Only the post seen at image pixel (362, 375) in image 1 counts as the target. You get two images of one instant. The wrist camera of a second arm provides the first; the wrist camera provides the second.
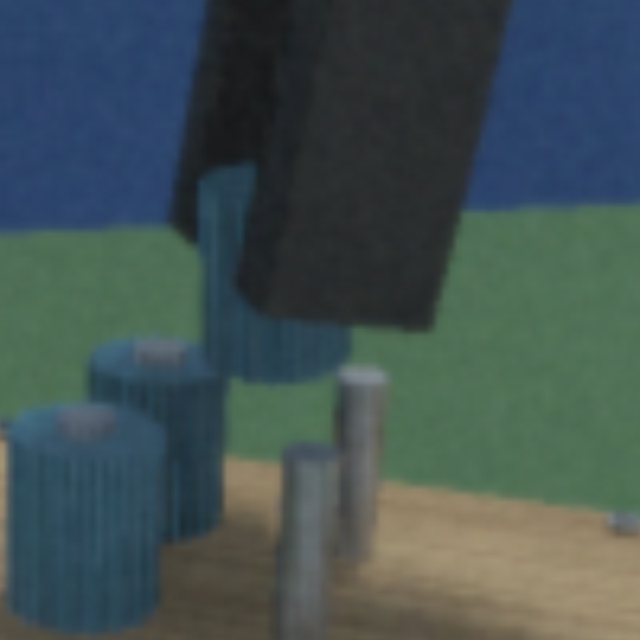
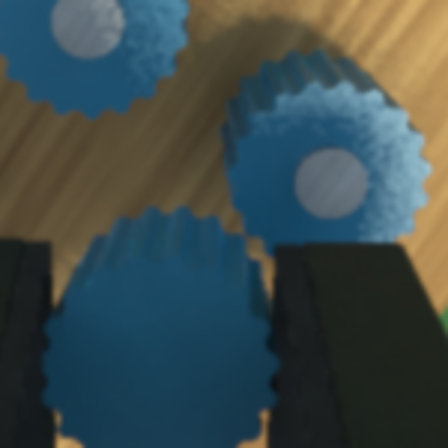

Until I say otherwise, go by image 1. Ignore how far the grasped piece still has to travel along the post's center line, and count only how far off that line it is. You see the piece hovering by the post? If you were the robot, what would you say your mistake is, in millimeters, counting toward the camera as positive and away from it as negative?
+4 mm
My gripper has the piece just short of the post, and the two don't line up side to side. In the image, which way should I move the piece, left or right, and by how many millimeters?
Right, 10 mm
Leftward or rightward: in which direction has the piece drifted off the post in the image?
Leftward
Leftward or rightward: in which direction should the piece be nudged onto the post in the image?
Rightward
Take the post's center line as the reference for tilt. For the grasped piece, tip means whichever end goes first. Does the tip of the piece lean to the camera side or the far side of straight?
It leans to the far side, by 3.9°.
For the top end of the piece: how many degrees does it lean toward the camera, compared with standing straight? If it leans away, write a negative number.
+3.9°
